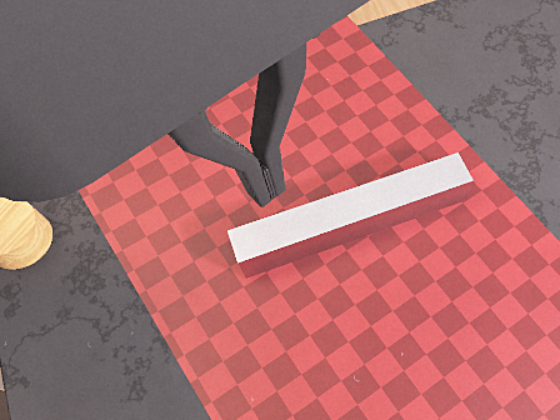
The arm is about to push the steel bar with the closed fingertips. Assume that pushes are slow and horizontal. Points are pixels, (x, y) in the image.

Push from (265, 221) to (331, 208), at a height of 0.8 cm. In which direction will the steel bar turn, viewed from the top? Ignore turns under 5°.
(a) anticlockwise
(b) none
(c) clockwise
b
